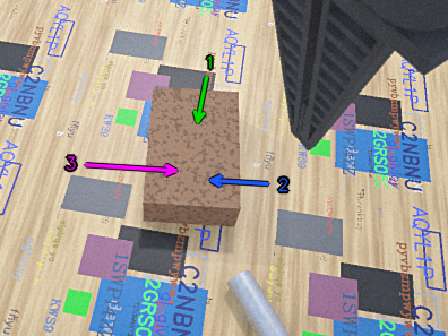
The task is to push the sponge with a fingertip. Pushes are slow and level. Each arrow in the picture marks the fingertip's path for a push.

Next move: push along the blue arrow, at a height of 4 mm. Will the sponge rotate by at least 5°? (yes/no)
yes

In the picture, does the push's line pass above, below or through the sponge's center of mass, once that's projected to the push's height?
Below it

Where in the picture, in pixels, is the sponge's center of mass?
(192, 154)

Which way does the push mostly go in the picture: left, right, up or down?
left

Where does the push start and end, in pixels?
From (267, 183) to (211, 180)
